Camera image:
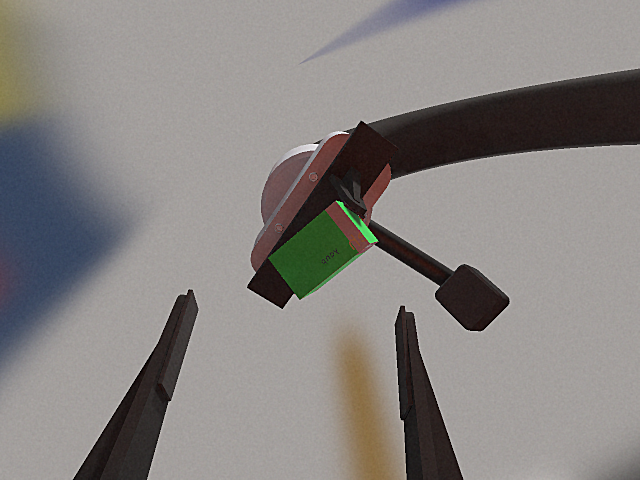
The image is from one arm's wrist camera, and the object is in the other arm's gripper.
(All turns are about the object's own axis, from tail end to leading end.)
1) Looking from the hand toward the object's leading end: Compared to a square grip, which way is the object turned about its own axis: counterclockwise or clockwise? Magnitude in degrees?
Counterclockwise, 14°

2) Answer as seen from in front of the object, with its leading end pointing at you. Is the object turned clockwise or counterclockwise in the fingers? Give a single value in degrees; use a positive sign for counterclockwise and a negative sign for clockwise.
-14

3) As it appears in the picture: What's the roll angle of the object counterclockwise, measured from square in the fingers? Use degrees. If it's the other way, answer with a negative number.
-14

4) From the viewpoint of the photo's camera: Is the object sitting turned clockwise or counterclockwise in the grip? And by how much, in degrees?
Clockwise, 14°
